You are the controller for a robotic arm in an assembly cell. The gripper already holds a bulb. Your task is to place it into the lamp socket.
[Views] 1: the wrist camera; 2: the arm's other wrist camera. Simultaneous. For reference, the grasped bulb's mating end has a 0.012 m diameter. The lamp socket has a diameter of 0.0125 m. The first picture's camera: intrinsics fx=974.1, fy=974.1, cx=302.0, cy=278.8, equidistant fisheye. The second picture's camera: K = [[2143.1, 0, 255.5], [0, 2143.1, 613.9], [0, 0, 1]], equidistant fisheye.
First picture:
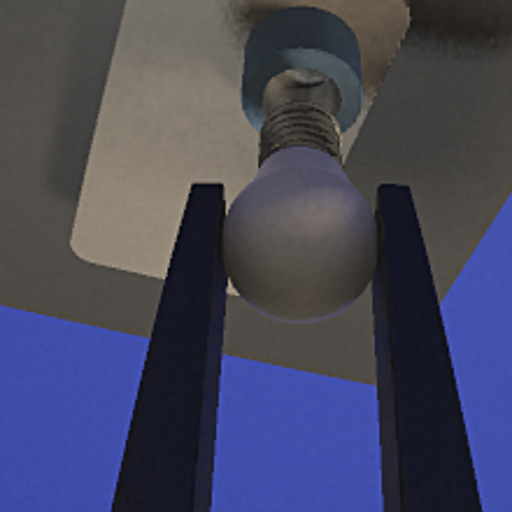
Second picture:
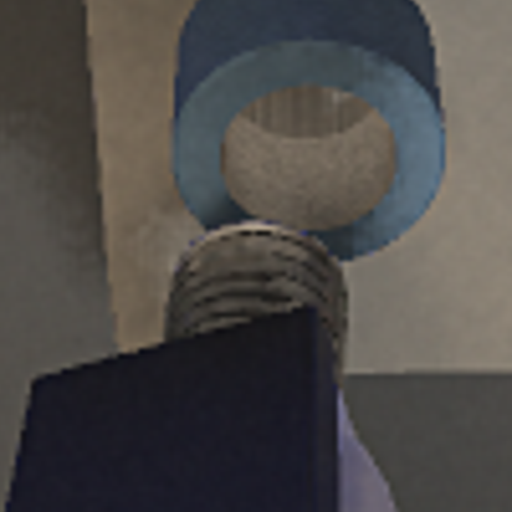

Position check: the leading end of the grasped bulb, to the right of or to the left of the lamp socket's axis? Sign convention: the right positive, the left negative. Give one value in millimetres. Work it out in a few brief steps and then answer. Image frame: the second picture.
Leading end at (260, 286), lamp socket at (308, 160)
Gap along the axis ≈ 13.0 mm
Pushed straight in, it lands at (260, 175)
Its miss has a component of 49.0 px to the left
Scale that way ≈ 14.22 px/mm
Offset = 49.0 / 14.22 = 3.4 mm
=> -3.4
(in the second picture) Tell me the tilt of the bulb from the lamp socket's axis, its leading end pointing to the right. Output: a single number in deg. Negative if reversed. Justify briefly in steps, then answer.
Leading end at (260, 286)
10 mm back along its center line: (248, 387)
If it were straight, that would be at (260, 384)
The difference has a component of 11.5 px to the left
At about 16.01 px/mm, that's 11.5 / 16.01 = 0.7 mm
Its tail end leans asin(0.7 / 10) = 4° that way, so its leading end points to the right
=> 4
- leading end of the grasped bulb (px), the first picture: (300, 133)
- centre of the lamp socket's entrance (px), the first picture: (302, 100)
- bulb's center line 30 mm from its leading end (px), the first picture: (299, 271)
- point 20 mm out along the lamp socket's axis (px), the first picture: (301, 183)
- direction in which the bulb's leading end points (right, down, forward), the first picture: [0.00, -0.68, 0.74]
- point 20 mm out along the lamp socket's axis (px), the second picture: (314, 338)
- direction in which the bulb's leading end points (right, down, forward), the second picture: [0.07, -0.74, 0.67]
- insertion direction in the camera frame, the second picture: [0.00, -0.73, 0.69]
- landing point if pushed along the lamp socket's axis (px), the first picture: (301, 81)
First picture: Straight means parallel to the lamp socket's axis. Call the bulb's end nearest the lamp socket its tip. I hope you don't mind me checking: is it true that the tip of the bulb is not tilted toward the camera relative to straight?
Yes
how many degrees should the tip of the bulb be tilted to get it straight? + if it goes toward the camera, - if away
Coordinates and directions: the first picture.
+4°
